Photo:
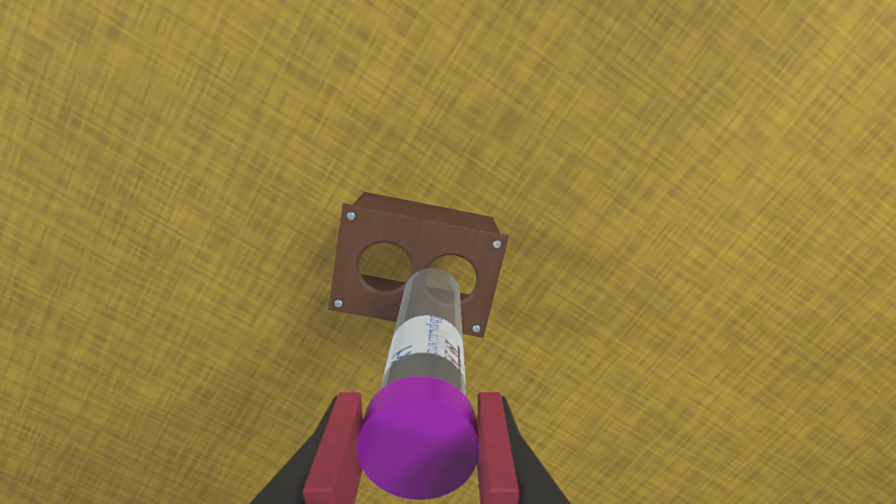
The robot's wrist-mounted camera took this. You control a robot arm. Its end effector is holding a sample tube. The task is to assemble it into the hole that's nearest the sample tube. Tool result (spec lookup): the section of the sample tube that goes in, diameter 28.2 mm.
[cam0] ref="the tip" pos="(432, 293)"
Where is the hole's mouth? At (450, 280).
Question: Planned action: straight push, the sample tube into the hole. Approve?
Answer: Not yet. Move the sample tube 9.6 mm right and 1.9 mm away from the camera. Then guide it straight in.
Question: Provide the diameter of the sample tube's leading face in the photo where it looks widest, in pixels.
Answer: 50 px
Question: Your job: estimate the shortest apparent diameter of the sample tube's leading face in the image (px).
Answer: 46 px
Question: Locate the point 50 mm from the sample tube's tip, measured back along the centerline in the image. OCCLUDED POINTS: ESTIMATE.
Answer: (427, 341)
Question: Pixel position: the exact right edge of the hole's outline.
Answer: (476, 281)
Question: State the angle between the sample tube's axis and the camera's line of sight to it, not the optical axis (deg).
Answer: 22.6 deg
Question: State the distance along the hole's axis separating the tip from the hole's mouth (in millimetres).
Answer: 23.5 mm
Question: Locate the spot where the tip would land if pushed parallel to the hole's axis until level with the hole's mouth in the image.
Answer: (433, 277)
